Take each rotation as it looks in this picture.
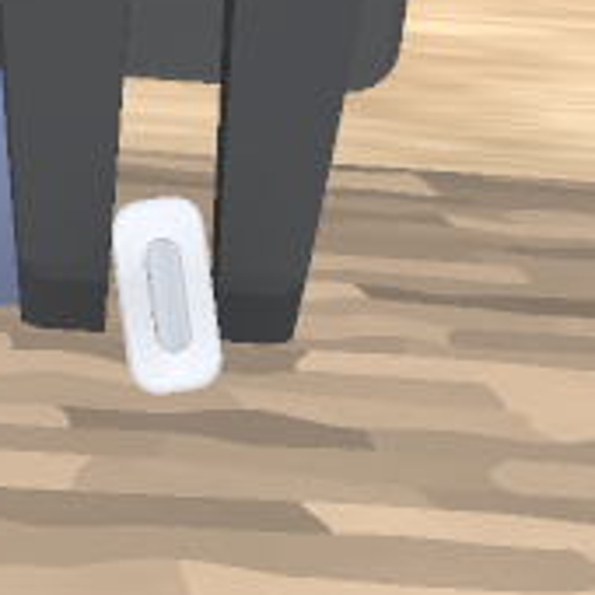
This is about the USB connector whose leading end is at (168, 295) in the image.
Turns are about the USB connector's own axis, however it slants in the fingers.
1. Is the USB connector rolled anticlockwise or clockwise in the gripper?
anticlockwise

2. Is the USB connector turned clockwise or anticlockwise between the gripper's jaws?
anticlockwise
